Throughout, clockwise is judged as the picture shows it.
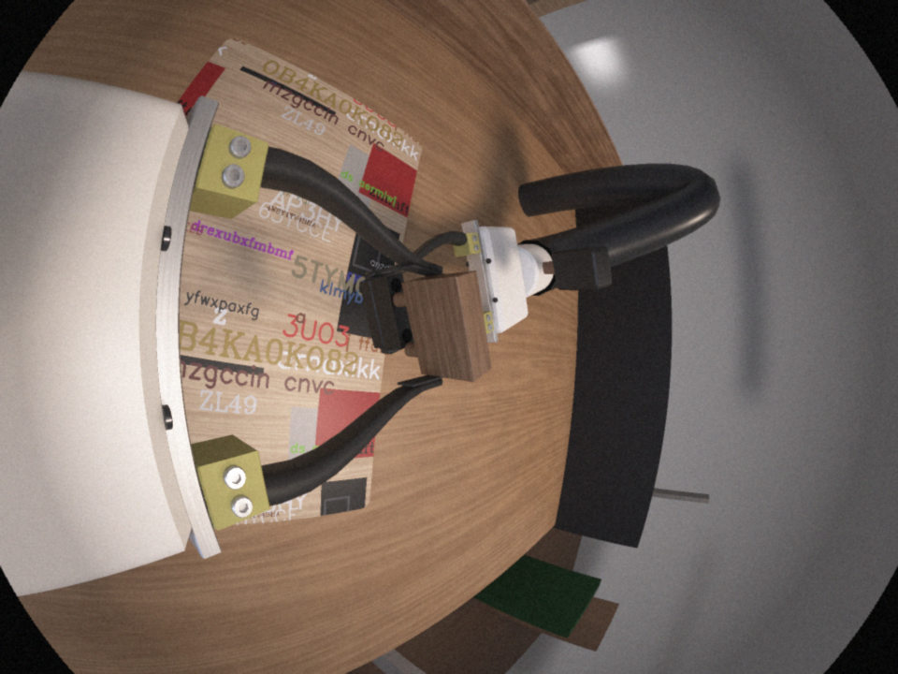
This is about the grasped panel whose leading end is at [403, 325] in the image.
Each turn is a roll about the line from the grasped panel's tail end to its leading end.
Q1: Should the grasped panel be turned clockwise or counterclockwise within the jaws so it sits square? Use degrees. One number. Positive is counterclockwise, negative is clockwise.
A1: -17
